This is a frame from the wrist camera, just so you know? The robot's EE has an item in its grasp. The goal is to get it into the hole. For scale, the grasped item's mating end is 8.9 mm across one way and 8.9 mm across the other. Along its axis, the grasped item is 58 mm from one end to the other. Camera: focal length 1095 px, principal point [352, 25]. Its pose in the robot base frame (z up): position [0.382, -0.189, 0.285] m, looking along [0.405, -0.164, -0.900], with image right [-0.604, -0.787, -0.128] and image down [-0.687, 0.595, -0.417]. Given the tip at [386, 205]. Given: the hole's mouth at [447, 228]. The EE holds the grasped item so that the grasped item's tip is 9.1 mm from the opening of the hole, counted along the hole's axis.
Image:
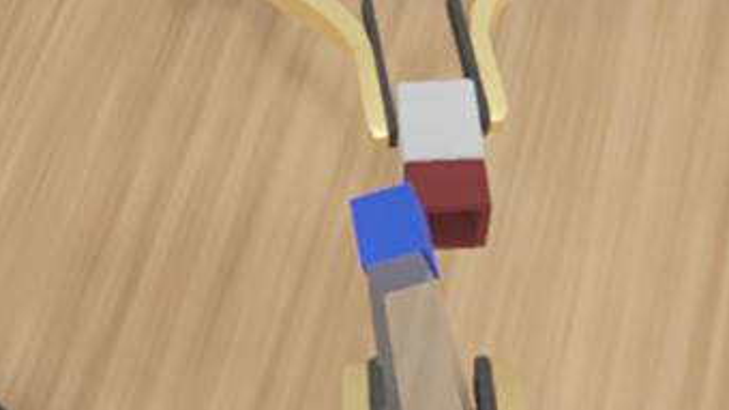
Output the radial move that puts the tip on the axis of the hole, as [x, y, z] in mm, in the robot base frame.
[-9.8, -3.0, -22.3]
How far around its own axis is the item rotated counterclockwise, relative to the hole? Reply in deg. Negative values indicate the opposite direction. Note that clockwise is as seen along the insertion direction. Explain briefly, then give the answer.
Across its tip, its midline runs from [358, 213] to [415, 196]
Matched to the hole, that would run from [357, 209] to [416, 200]
So it's rolled about 16° counterclockwise
Answer: 16
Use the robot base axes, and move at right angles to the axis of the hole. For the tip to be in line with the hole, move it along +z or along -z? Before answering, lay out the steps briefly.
Move right ≈ 8.9 mm, along [-0.55, -0.83, -0.05]
Move to the far side ≈ 22.8 mm, along [-0.21, 0.19, -0.96]
z: 8.9 × -0.05 + 22.8 × -0.96 = -22.3 mm
Answer: -z
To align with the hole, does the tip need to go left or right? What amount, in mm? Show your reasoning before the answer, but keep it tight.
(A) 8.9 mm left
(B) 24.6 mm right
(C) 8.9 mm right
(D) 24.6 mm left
Tip at [386, 205], hole at [447, 228]
Gap along the axis ≈ 9.1 mm
Pushed straight in, it lands at [382, 153]
Its miss has a component of 57.2 px left
Scale that way ≈ 6.42 px/mm
Offset = 57.2 / 6.42 = 8.9 mm
Answer: C
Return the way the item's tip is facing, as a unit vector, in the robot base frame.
[0.87, -0.42, -0.27]
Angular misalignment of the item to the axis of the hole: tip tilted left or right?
Left
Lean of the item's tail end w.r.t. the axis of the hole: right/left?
Right
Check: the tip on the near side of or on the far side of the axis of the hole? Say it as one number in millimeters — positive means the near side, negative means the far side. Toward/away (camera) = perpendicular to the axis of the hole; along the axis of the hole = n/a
22.8
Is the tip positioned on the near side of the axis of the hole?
Yes
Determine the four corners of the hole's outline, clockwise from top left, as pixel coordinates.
[417, 212], [481, 209], [476, 243], [415, 245]
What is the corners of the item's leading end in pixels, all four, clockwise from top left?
[350, 199], [407, 181], [422, 210], [366, 227]
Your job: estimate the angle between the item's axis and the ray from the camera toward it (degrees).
58
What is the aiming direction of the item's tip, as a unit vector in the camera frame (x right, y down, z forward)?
[-0.16, -0.73, 0.66]
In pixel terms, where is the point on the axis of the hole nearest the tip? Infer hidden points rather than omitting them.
[453, 278]
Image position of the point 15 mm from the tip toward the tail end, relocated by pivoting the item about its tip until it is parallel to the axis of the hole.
[394, 300]
